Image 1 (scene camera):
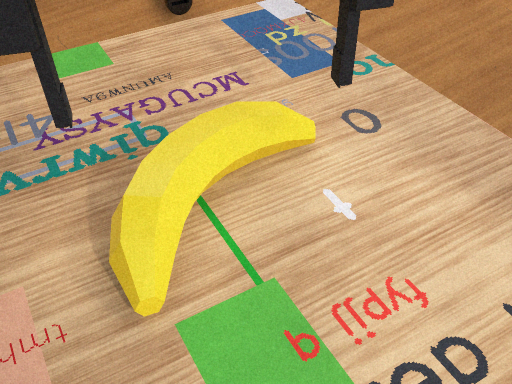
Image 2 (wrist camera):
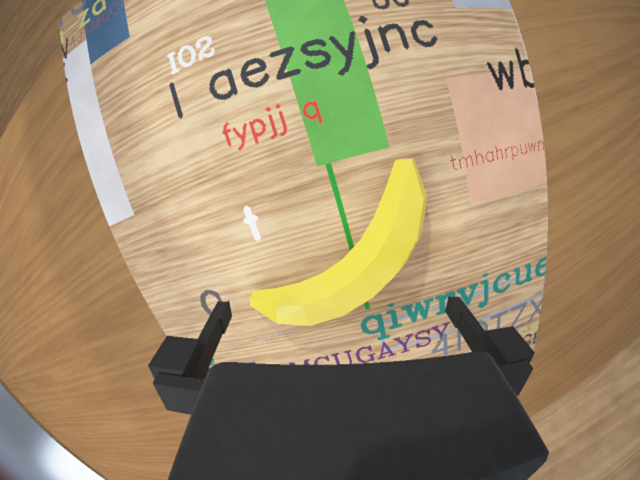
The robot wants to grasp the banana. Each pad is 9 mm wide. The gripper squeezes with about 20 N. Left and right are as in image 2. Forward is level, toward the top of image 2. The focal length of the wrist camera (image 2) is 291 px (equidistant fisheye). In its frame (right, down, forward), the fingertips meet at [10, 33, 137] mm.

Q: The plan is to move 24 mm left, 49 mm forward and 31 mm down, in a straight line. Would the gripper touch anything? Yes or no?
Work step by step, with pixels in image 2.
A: Path of the gripper's tip: [341, 309] to [292, 195]
Height above the table: 43 mm to 11 mm
After 37 mm, a finger hits the banana at [418, 229].
Answer: Yes
